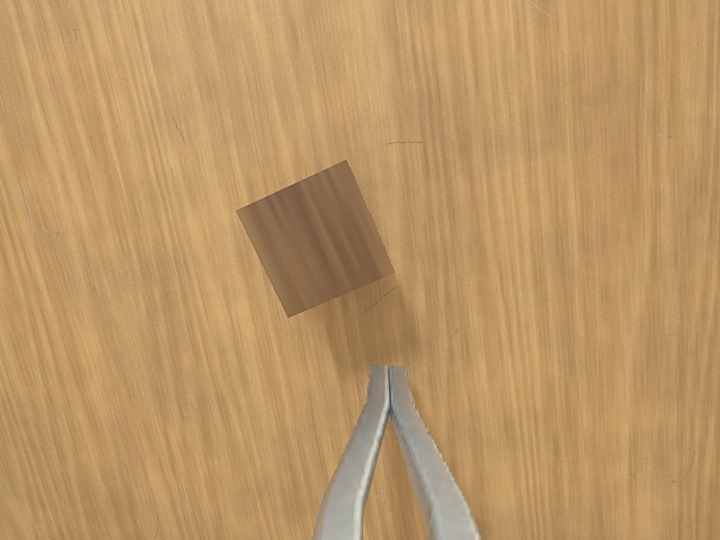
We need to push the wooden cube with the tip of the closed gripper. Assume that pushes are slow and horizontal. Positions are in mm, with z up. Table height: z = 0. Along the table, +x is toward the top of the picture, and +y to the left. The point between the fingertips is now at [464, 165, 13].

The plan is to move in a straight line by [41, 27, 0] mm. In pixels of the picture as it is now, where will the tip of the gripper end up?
[321, 278]

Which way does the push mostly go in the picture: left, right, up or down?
up

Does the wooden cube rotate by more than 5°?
Yes

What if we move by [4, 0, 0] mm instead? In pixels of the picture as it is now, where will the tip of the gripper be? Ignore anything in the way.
[388, 364]

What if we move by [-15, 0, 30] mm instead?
[392, 454]
